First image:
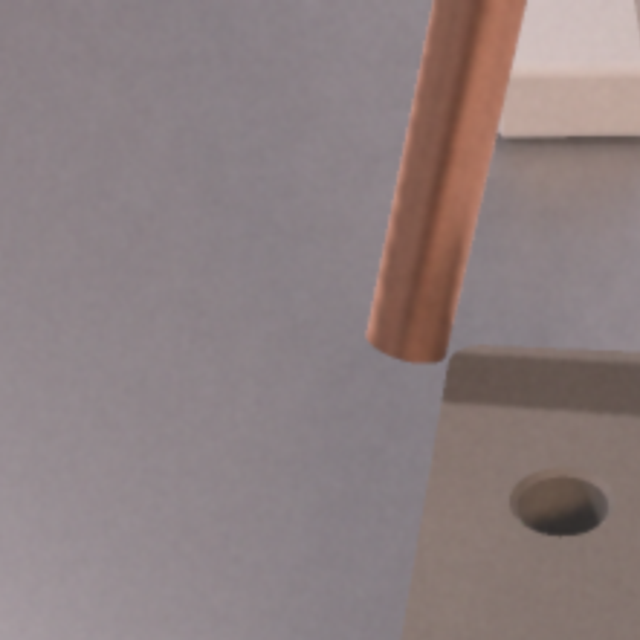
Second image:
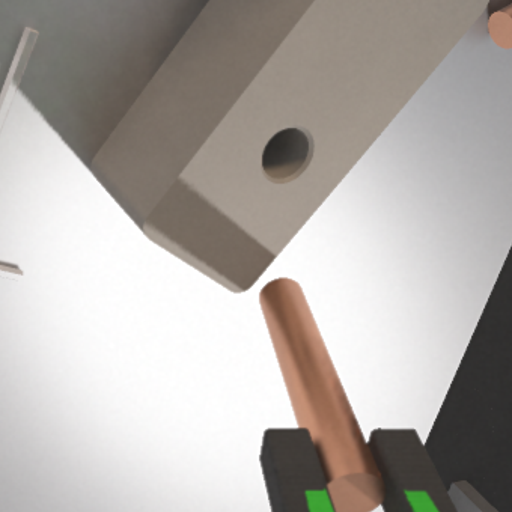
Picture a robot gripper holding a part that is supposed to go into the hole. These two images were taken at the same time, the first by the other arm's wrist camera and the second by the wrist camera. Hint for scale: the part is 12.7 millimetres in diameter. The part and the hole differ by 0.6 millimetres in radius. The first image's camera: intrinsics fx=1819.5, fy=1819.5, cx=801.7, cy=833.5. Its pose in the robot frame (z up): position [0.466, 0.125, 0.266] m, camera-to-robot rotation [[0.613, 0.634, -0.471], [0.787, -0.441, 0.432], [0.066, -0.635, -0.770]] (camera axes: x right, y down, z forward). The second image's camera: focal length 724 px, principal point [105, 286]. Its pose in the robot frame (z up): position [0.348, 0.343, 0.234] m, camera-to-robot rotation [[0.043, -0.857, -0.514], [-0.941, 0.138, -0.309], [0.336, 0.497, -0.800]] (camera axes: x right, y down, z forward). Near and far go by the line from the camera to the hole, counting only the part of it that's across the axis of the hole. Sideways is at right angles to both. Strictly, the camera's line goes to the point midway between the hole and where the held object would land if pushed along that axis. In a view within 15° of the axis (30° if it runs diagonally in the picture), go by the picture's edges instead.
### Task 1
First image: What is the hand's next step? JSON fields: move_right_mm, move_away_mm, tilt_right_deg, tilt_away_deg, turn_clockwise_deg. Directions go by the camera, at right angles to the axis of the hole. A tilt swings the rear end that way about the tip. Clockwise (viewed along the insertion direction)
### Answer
{"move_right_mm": 21.6, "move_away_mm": -33.9, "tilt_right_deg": -17, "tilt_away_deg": -11, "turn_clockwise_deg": 0}
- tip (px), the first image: [406, 344]
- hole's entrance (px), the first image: [562, 501]
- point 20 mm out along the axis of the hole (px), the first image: [557, 392]
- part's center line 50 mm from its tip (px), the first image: [475, 23]
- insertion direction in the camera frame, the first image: [-0.07, 0.64, 0.77]
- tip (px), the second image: [280, 296]
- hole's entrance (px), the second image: [287, 155]
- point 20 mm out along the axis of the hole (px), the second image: [333, 185]
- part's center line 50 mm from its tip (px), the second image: [325, 418]
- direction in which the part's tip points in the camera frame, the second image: [0.01, -0.53, 0.85]
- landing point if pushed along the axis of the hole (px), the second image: [271, 287]
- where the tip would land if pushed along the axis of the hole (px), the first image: [409, 370]
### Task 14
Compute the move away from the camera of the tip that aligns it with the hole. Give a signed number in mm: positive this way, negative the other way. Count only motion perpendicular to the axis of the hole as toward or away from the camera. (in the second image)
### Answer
-27.0
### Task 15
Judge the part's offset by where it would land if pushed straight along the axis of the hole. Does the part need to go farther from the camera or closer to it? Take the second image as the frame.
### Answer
Closer to the camera, by 27.0 mm.
